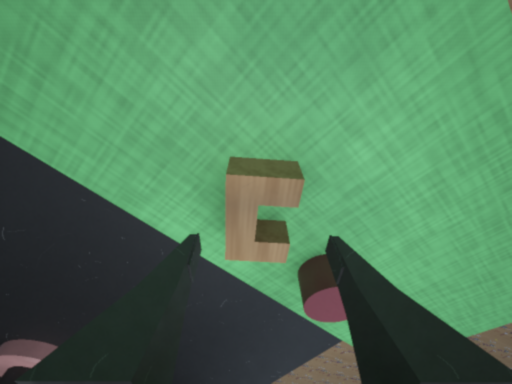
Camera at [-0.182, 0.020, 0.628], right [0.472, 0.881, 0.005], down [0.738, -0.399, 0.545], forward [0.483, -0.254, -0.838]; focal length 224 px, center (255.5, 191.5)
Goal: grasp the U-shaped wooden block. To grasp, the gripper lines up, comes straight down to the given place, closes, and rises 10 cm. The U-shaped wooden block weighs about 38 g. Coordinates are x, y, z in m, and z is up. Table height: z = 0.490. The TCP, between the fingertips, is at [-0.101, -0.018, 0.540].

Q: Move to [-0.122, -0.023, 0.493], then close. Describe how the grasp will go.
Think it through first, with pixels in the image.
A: Open fingertips: [189, 173] and [291, 175]
Their height above the table: 0.003 m
Way in: a finger hits the U-shaped wooden block at [297, 184].
Answer: A finger hits the U-shaped wooden block on the way in.

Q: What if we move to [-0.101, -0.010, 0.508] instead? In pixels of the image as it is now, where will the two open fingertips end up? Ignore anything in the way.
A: [220, 201] and [324, 203]
